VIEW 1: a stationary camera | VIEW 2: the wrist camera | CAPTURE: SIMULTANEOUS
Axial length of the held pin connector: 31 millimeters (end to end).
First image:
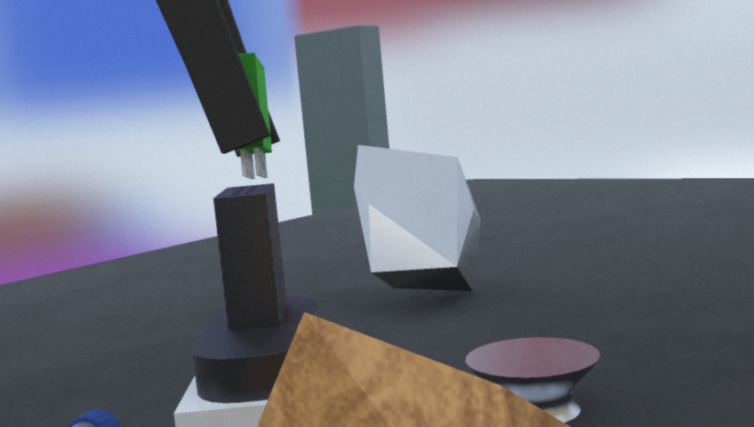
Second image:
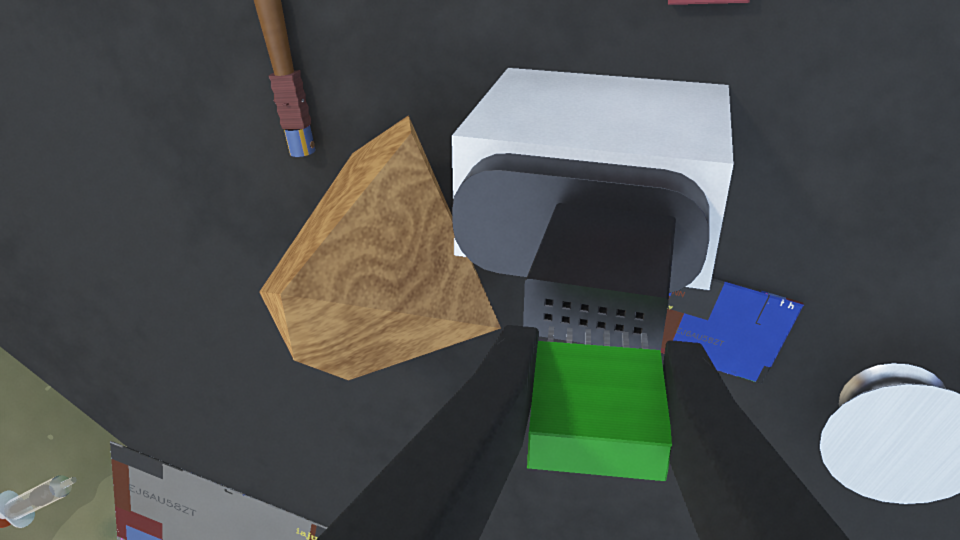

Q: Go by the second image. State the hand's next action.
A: Tilt the held pin connector's rear end 7.8° left, pivoting on its tip. Move the held pin connector 2 mm left and 3 mm toward the camera. Then push it straight in.
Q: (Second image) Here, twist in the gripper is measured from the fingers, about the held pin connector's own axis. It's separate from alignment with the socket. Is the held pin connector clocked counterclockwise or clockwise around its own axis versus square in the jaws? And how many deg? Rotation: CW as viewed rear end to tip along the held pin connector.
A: 0.2° clockwise
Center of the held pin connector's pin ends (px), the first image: [255, 177]
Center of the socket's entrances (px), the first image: [245, 190]
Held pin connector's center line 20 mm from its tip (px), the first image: [248, 102]
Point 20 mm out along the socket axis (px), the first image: [237, 114]
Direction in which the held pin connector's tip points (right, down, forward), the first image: [0.09, 1.00, 0.00]
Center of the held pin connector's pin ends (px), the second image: [596, 339]
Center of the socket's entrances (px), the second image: [592, 316]
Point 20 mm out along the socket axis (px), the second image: [577, 381]
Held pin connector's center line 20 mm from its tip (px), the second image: [597, 410]
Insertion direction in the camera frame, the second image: [0.26, -0.50, 0.83]
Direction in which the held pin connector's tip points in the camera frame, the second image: [0.12, -0.52, 0.85]
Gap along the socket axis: 3 mm
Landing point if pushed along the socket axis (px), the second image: [598, 330]
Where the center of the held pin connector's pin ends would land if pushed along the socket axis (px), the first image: [256, 188]
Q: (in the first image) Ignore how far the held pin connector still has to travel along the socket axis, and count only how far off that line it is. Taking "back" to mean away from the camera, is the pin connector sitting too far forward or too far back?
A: too far back
